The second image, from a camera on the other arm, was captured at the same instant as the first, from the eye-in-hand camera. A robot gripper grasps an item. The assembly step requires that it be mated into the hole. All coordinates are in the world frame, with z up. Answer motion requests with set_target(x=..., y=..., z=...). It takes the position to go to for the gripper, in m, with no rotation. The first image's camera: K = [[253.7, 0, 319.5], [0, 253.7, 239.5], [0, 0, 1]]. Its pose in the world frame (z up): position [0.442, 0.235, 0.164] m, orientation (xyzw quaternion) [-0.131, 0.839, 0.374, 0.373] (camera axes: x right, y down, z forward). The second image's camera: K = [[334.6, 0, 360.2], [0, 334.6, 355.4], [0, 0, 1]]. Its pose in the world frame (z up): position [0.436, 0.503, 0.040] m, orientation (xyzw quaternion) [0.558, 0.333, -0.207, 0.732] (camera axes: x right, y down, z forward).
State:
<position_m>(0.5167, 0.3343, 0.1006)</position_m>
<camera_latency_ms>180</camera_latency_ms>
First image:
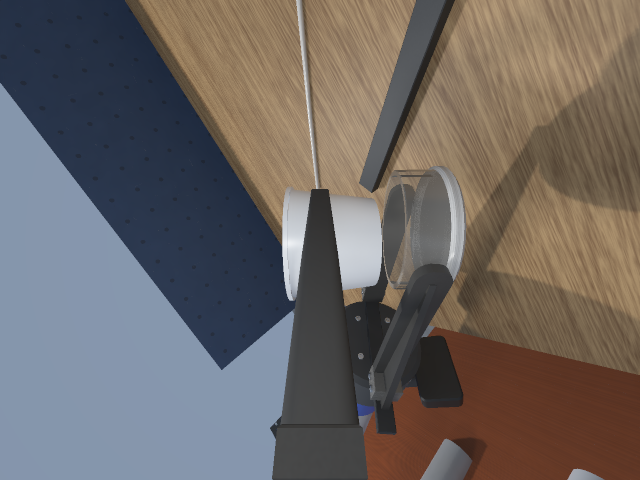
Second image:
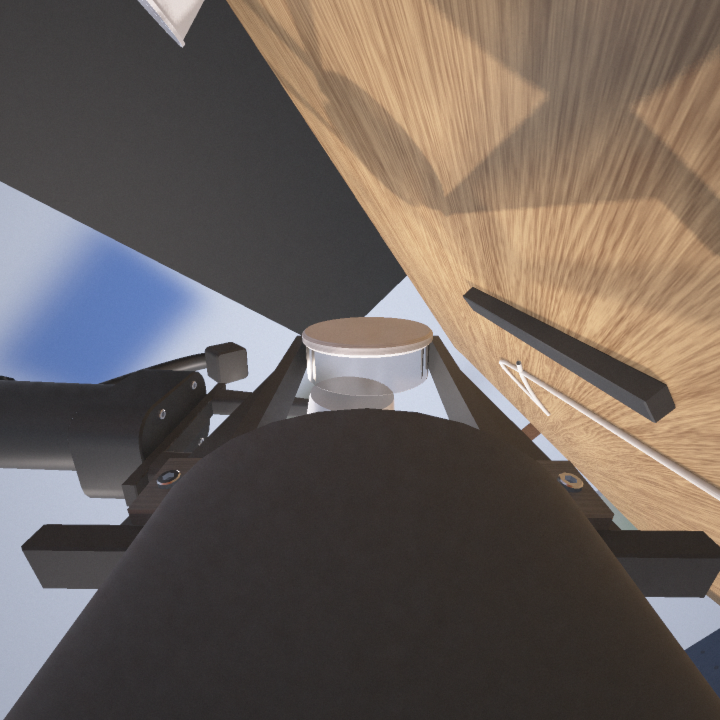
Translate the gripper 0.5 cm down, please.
set_target(x=0.5167, y=0.3343, z=0.0956)
